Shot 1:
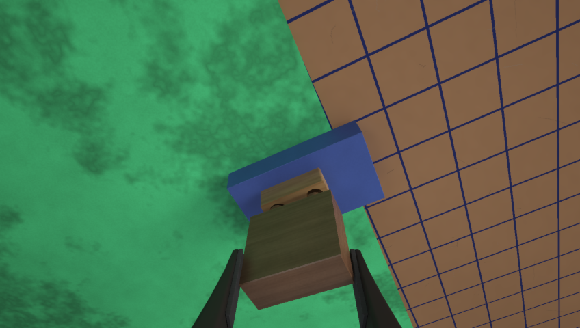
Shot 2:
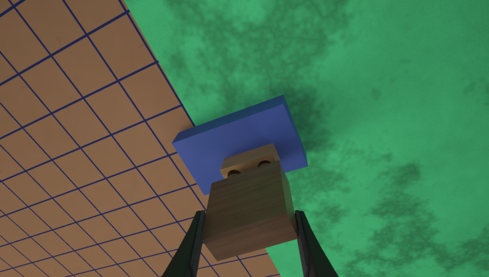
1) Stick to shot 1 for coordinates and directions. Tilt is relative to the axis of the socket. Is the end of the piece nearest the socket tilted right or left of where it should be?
right

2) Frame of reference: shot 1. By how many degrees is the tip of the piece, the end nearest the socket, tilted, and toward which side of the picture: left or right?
5.1° to the right

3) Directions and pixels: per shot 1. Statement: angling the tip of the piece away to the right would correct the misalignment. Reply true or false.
false

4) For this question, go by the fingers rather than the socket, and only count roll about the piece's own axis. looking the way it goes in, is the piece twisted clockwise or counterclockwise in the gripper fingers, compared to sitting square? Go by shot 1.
counterclockwise
